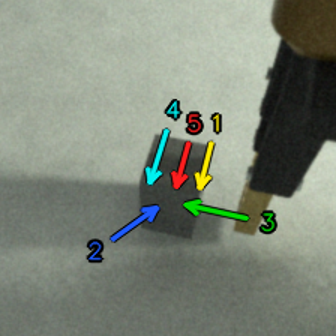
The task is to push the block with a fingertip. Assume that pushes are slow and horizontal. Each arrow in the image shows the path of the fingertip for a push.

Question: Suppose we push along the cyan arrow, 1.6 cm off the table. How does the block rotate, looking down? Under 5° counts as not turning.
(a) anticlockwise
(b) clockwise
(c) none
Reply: a

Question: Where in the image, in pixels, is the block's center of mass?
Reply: (174, 189)

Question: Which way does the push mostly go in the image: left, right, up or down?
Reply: down
